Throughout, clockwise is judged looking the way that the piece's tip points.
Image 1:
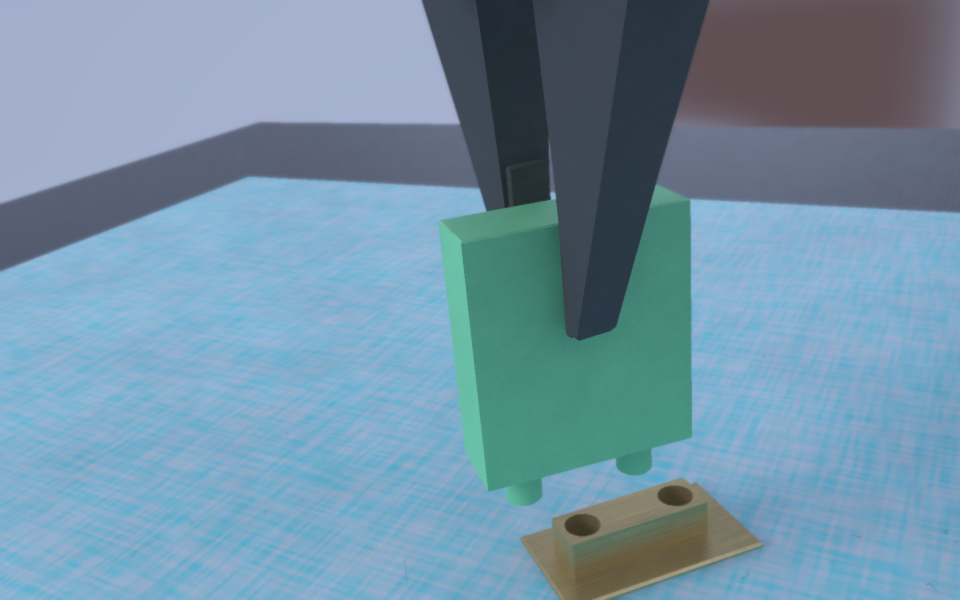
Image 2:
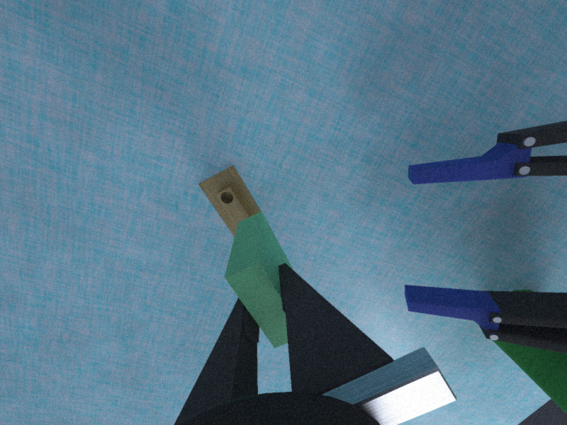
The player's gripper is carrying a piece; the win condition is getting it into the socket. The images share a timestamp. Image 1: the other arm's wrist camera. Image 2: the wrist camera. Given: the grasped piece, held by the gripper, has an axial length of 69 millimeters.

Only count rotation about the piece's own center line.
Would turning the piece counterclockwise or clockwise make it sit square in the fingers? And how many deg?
Counterclockwise, 9°
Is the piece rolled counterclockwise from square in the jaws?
No
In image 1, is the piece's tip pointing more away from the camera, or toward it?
Away
